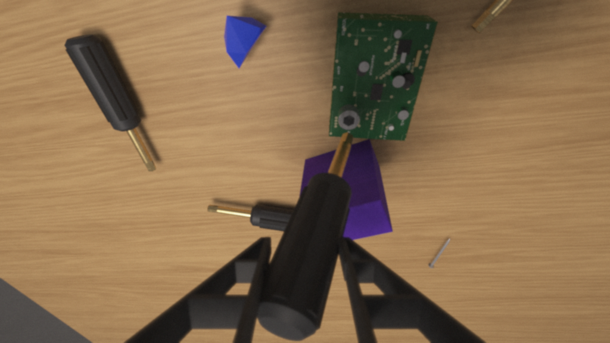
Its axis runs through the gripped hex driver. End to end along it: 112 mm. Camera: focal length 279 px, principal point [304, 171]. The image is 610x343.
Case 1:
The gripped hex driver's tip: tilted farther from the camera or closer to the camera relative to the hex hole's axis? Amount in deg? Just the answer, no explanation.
Closer, 2 degrees

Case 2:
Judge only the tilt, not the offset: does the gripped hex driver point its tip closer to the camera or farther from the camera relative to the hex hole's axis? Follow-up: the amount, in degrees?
Closer, 2 degrees

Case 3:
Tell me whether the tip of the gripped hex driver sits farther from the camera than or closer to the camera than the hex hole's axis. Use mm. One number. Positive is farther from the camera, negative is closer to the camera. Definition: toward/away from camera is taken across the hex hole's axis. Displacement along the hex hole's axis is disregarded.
0.5

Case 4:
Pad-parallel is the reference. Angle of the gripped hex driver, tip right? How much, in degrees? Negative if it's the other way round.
17

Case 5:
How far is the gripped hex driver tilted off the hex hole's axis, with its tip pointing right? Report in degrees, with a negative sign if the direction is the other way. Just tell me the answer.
13

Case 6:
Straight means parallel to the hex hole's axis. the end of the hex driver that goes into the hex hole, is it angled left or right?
right
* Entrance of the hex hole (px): [348, 120]
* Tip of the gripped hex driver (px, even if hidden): [347, 136]
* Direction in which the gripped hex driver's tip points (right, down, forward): [0.30, -0.63, 0.72]
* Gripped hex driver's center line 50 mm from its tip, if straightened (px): [351, 192]
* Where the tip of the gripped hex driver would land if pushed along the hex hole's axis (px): [346, 121]
